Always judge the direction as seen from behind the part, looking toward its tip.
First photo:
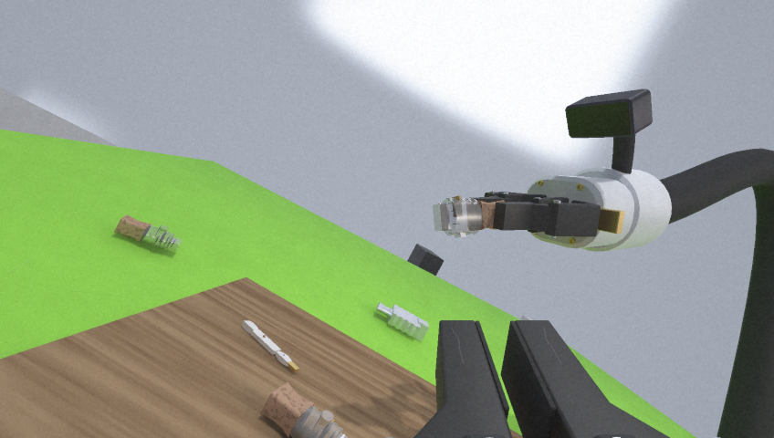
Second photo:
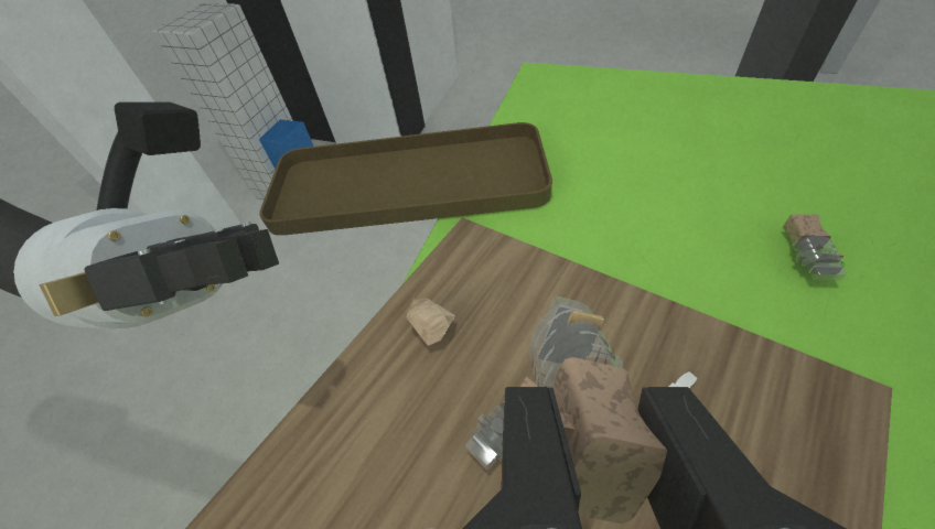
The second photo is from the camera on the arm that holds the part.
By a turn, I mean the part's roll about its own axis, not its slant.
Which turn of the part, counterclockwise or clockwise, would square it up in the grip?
Counterclockwise
